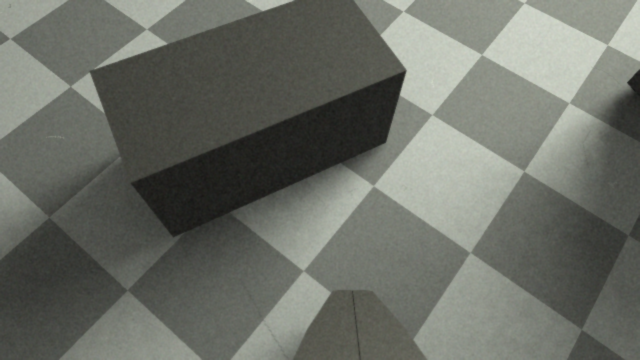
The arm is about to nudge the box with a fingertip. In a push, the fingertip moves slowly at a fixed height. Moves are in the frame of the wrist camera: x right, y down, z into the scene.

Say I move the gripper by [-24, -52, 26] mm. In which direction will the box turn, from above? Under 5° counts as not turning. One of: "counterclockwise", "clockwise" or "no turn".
counterclockwise
